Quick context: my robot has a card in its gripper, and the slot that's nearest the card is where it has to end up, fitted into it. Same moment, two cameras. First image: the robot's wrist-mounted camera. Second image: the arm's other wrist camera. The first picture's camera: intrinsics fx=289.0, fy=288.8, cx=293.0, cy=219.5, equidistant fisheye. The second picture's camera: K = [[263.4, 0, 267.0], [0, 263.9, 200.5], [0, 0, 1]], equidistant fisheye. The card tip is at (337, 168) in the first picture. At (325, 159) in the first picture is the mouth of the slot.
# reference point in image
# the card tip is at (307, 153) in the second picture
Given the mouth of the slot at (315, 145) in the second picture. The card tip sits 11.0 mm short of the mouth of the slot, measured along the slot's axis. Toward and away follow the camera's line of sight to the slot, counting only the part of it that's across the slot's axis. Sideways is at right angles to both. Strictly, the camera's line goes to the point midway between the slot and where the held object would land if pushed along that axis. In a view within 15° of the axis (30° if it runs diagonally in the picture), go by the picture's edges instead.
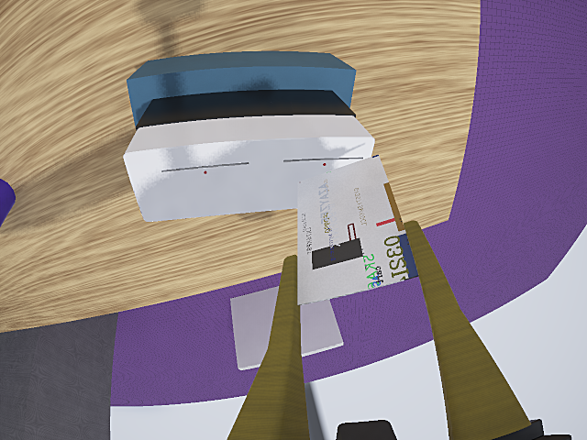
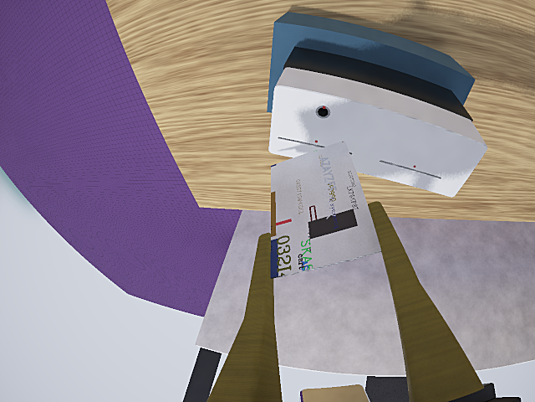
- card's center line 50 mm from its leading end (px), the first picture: (347, 228)
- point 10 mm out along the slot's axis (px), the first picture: (329, 167)
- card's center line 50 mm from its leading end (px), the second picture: (316, 208)
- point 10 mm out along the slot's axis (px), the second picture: (314, 154)
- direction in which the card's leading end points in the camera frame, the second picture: [0.01, -0.73, 0.69]
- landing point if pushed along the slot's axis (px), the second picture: (308, 144)
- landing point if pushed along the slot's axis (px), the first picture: (332, 159)

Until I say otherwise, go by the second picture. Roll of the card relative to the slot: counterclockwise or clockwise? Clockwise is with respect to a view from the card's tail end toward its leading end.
counterclockwise

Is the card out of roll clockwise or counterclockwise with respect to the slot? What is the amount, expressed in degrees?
counterclockwise, 30°

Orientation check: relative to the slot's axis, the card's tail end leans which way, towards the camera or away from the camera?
towards

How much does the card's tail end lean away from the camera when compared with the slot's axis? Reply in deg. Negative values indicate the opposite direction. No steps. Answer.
-3

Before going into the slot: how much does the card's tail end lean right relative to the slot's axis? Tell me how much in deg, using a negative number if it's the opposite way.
12

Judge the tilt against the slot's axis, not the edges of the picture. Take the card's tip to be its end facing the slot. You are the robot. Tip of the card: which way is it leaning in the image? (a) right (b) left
b
